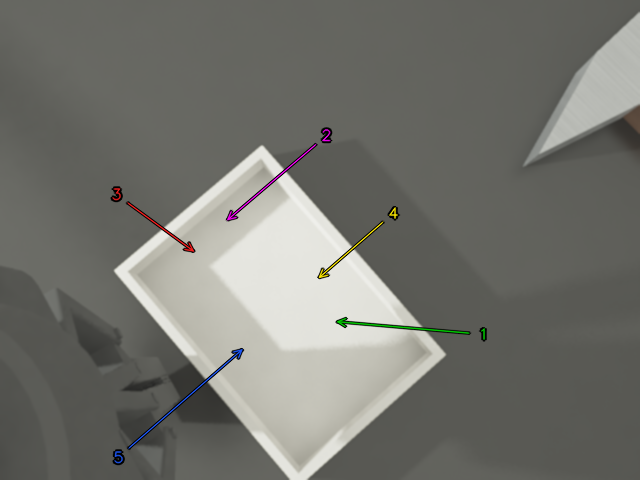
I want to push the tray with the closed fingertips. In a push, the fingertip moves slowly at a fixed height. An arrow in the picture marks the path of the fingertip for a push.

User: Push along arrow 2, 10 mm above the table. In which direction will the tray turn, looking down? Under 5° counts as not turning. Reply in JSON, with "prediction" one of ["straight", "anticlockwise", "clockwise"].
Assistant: {"prediction": "anticlockwise"}

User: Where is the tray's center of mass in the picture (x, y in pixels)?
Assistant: (280, 313)
